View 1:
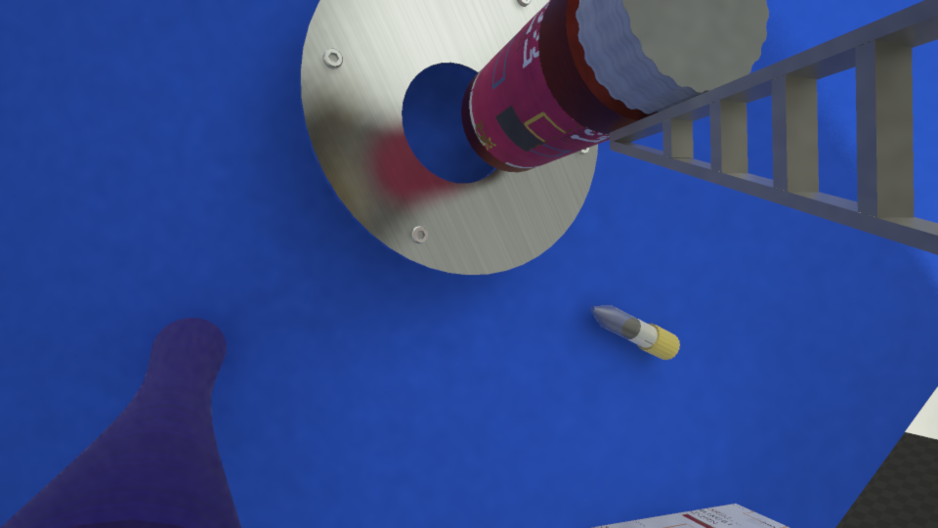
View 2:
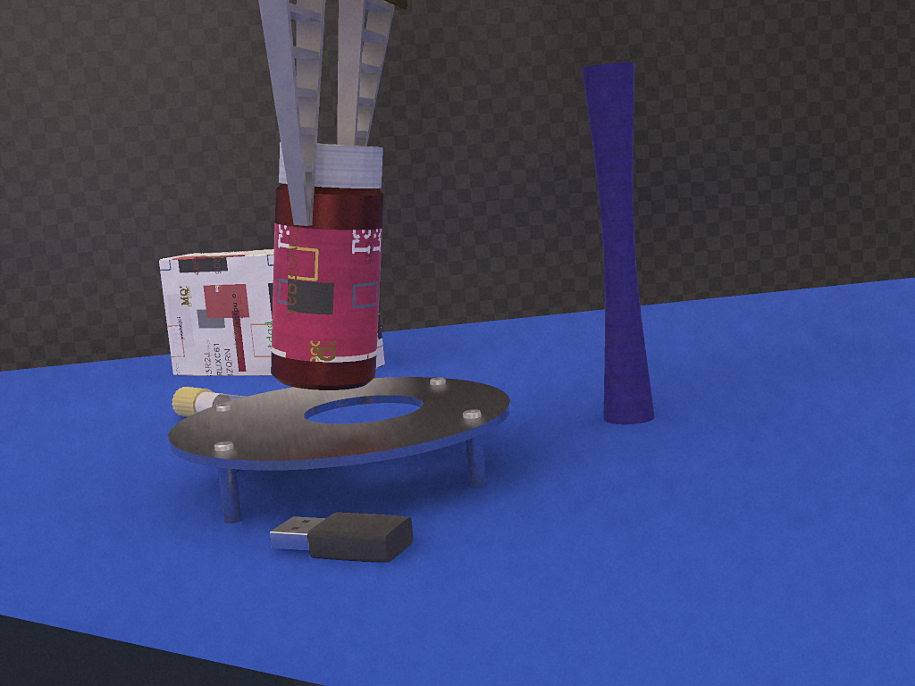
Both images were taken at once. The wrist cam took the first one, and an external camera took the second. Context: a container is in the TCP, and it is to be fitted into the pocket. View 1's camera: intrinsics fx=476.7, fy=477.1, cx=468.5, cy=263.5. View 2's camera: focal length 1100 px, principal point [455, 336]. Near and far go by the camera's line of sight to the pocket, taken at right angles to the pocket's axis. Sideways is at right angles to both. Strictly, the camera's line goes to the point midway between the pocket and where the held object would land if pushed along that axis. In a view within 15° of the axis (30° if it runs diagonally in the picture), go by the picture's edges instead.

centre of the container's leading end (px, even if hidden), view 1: [509, 120]

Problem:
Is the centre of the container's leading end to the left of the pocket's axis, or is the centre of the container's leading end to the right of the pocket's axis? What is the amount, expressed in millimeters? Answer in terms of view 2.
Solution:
11 mm left

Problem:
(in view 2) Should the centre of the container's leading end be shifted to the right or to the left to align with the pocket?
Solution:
right
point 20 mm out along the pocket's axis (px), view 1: [491, 103]
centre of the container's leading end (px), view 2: [323, 379]
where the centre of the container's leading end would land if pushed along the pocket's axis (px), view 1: [493, 128]

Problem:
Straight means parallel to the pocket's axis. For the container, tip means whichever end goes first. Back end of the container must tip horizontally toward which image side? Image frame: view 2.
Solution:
Left

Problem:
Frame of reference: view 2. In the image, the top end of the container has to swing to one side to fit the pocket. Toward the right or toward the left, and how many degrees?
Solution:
Toward the left, 8°
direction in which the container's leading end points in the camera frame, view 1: [-0.34, -0.01, 0.94]
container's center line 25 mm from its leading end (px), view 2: [326, 300]

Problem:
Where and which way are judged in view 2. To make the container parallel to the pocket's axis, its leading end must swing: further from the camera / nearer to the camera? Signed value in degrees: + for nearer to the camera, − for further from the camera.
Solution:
2

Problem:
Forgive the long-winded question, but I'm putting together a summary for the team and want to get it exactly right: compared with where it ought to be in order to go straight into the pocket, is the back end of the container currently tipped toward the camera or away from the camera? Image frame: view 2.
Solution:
Toward
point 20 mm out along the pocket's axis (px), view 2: [357, 345]
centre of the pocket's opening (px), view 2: [363, 408]
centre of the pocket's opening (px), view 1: [458, 123]
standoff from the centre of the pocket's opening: 9 mm
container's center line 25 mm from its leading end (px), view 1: [551, 93]

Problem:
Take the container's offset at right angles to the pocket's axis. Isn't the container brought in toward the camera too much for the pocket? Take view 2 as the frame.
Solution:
No
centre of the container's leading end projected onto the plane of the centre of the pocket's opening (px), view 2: [326, 409]

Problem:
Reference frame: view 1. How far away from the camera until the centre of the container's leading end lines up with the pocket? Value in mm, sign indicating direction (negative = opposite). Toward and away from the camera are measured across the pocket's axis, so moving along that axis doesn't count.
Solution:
-11
